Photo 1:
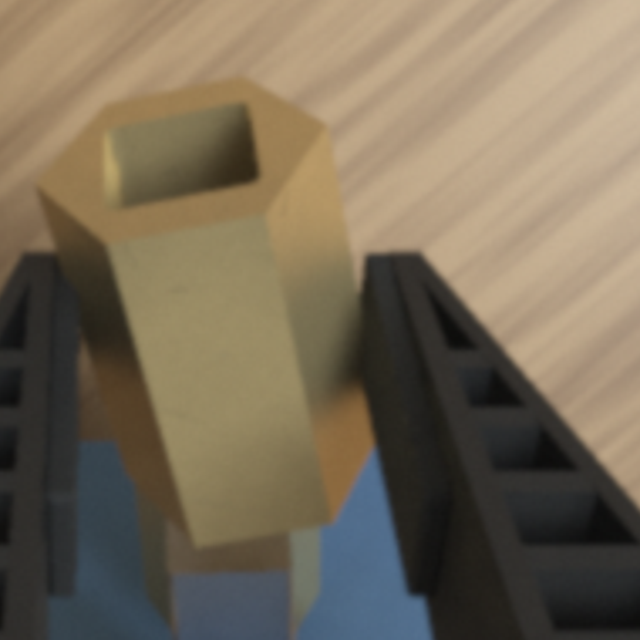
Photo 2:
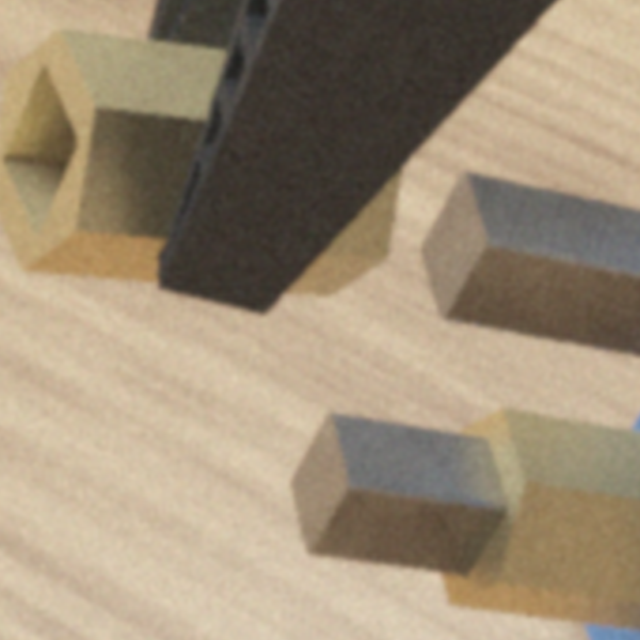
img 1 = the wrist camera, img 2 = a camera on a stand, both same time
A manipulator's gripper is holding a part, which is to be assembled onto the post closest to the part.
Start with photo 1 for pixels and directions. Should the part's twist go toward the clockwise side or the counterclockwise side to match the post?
clockwise
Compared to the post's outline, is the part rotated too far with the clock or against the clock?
against
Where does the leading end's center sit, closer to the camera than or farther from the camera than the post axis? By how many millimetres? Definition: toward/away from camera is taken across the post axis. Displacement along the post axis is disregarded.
3.0 mm closer
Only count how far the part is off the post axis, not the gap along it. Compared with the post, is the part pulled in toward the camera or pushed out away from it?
Pulled in
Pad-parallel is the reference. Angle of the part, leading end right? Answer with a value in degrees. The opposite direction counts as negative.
13
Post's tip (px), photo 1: (227, 525)
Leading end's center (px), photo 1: (253, 453)
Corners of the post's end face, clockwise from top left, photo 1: (166, 483), (284, 479), (293, 570), (166, 575)
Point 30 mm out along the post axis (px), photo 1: (214, 300)
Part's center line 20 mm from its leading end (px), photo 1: (214, 295)
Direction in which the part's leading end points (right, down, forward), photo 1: [0.23, 0.82, 0.53]
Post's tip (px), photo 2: (452, 244)
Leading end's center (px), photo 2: (350, 184)
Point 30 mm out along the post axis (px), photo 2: (197, 192)
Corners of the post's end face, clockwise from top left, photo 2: (464, 166), (488, 241), (441, 323), (418, 248)
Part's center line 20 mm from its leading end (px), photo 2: (181, 165)
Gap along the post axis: 13.2 mm
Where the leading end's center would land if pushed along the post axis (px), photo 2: (458, 207)
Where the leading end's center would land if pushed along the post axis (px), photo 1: (257, 546)
